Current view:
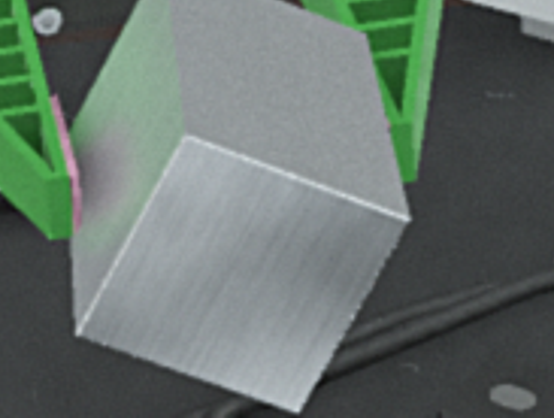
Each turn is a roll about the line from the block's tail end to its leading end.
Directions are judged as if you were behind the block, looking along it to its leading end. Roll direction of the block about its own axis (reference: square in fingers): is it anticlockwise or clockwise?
Anticlockwise

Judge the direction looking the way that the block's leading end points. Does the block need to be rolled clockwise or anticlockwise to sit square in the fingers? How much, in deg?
29 degrees clockwise

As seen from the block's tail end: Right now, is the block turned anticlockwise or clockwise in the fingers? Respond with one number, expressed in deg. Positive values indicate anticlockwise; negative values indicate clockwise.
29
